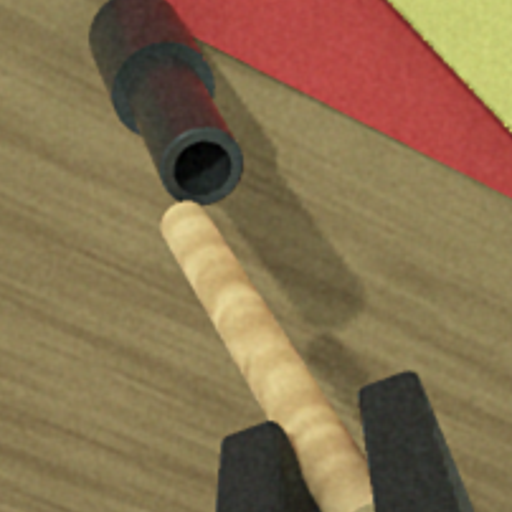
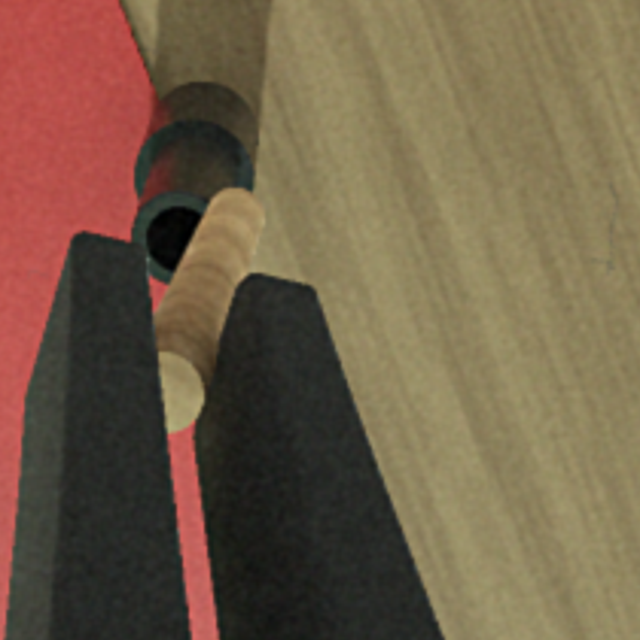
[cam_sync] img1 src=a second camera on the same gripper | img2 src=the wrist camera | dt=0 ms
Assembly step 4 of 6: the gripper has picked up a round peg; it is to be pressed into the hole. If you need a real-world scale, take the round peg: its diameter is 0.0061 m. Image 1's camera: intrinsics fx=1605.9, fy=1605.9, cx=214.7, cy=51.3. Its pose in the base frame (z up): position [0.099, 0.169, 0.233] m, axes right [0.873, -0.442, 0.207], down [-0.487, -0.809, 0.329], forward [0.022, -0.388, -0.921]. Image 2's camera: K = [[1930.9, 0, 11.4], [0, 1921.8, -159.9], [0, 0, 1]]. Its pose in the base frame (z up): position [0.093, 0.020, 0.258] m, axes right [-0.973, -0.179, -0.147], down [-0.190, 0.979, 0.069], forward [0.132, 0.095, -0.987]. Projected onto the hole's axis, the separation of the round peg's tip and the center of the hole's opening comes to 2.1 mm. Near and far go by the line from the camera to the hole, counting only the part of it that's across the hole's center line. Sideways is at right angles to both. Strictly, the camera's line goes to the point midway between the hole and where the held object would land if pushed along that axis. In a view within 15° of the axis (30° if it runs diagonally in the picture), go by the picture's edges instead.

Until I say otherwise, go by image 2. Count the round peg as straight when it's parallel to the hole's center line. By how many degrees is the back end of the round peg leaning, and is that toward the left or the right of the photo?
3°, toward the left.

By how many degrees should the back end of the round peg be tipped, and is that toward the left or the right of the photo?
3°, toward the right.

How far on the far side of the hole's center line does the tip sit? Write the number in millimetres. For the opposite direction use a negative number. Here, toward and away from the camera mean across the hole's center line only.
-4.4

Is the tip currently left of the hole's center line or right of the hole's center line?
Right

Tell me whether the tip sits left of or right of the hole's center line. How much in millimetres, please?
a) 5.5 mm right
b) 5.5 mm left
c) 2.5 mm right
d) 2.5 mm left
a

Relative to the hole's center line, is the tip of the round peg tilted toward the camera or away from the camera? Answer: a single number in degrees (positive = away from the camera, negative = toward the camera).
3

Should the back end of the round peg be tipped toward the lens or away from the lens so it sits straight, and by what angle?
Away from the lens, 3°

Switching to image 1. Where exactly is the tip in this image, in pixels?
(184, 223)

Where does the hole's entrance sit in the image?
(202, 168)

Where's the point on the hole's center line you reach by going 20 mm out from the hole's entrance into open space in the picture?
(237, 237)

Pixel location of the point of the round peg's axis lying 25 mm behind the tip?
(243, 320)

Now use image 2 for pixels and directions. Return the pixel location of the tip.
(236, 216)

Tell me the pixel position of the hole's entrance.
(180, 239)

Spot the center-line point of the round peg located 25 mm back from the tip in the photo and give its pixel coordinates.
(213, 270)

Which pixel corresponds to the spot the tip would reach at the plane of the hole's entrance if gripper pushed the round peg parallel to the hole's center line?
(236, 210)

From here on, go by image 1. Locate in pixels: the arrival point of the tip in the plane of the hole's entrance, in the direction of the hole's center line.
(181, 216)

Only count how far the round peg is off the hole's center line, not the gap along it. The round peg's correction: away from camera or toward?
Toward the camera.

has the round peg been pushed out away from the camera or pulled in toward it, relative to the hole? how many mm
pushed out away from the camera, 4.9 mm
